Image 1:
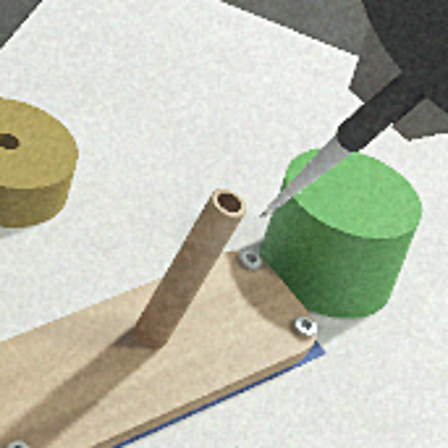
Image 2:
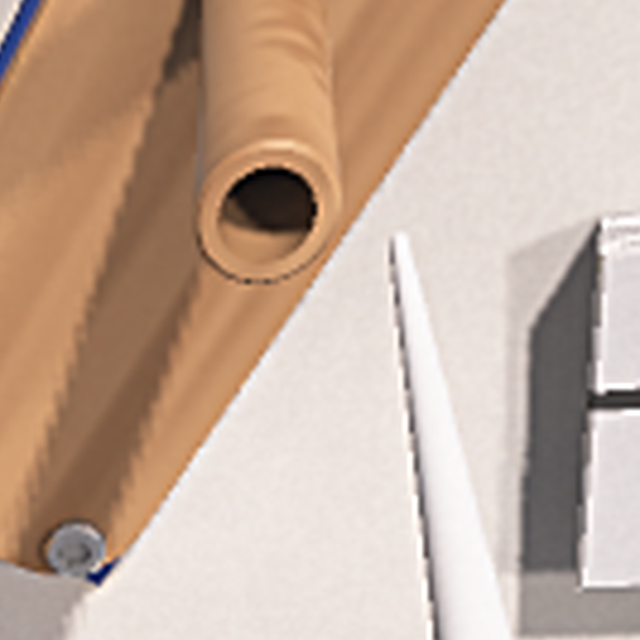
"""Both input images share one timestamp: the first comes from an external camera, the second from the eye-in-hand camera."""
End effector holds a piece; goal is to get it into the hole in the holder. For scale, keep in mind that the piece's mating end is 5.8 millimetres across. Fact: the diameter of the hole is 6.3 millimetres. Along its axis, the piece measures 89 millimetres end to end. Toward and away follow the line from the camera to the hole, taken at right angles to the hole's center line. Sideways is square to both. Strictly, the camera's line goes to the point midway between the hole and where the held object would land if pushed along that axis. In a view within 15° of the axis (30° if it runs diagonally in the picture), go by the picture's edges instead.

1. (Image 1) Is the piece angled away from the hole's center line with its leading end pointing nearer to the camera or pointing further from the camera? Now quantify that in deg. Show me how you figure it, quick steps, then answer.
Leading end at (261, 216)
50 mm back along its center line: (347, 140)
If it were straight, that would be at (347, 77)
The difference has a component of 43.9 px nearer to the camera
At about 2.8 px/mm, that's 43.9 / 2.8 = 15.7 mm
Its rear end leans asin(15.7 / 50) = 18° that way, so its leading end points further from the camera
Final answer: further, 18 degrees
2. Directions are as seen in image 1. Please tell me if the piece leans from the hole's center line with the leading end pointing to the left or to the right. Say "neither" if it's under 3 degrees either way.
left
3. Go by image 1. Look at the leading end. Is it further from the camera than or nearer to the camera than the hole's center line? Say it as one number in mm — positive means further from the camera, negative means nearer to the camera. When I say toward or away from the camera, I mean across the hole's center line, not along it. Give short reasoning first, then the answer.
Image 1: leading end at (261, 216), hole at (229, 202)
Image 2: leading end at (398, 240), hole at (266, 216)
Let g be the gap along the axis, d the offset away from image 1's camera, and s the offset to the right in image 1
s ≈ 8.3 mm
In image 1 it looks 1.2 mm out along the axis: 0.74 g + 0.68 d - 0.01 s = 1.2
In image 2 it looks 2.7 mm out along the axis: 0.39 g - 0.91 d + 0.14 s = 2.7
Solving: g = 2.4 mm, d = -0.7 mm
Final answer: -0.7
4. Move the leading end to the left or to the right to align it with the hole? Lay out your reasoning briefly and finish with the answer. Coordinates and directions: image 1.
Leading end at (261, 216), hole at (229, 202)
Gap along the axis ≈ 2.3 mm
Pushed straight in, it lands at (258, 222)
Its miss has a component of 35.1 px to the right
Scale that way ≈ 4.23 px/mm
Offset = 35.1 / 4.23 = 8.3 mm
Final answer: left
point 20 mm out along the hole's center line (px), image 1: (261, 148)
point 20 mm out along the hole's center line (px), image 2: (269, 361)
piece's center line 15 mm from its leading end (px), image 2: (431, 418)
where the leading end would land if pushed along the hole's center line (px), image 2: (396, 225)
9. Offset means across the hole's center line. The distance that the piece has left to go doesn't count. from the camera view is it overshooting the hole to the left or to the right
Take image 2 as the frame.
to the right
